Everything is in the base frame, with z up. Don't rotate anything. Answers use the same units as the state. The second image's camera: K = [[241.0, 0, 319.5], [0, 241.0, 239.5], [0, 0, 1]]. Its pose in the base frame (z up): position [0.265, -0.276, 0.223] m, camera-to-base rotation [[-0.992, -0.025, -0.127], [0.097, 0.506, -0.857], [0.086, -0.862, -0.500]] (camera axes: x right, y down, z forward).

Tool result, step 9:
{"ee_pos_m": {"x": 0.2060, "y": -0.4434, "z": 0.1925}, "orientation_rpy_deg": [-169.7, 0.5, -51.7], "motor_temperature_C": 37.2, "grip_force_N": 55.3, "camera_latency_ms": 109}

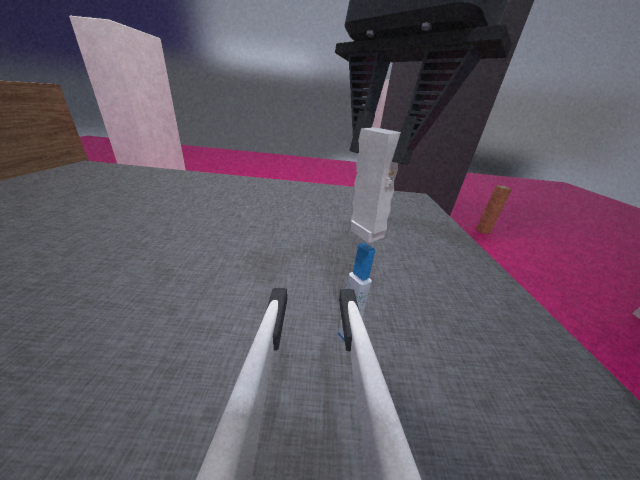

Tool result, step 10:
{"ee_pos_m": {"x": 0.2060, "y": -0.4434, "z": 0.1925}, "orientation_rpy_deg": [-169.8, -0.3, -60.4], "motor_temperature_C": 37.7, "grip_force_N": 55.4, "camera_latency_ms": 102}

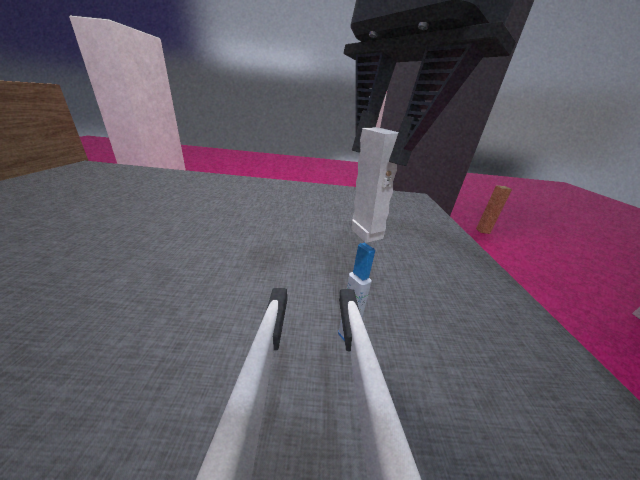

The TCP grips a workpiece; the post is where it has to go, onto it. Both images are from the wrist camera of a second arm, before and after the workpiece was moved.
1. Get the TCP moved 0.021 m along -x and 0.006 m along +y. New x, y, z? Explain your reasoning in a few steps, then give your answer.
Now at {"x": 0.2060, "y": -0.4434, "z": 0.1925}
Move by {"x": -0.0210, "y": 0.0060, "z": 0.0000}
x: 0.2060 - 0.0210 = 0.1850
y: -0.4434 + 0.0060 = -0.4374
z: 0.1925 + 0.0000 = 0.1925
=> {"x": 0.1850, "y": -0.4374, "z": 0.1925}
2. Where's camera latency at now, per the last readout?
102 ms
